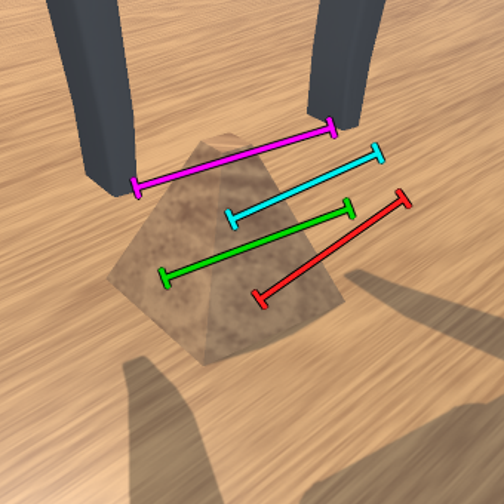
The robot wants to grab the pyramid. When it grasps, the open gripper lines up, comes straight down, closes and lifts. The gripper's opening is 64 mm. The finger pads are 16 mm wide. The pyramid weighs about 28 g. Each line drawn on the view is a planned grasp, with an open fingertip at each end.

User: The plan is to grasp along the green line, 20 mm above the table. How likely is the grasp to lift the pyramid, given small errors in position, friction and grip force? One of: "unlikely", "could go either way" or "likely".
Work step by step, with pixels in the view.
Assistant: Open fingertips: [164, 278] and [349, 208]
Way in: clear.
The fingers overlap it by 26 mm from their tips.
Width at the pads: 32 mm
Once gripped, the pads press on it about 25° from head-on.
Weight: about 28 g
Center of mass: [223, 248], 9 mm horizontally from the middle of where it's gripped
The pads can hold that.
Answer: likely
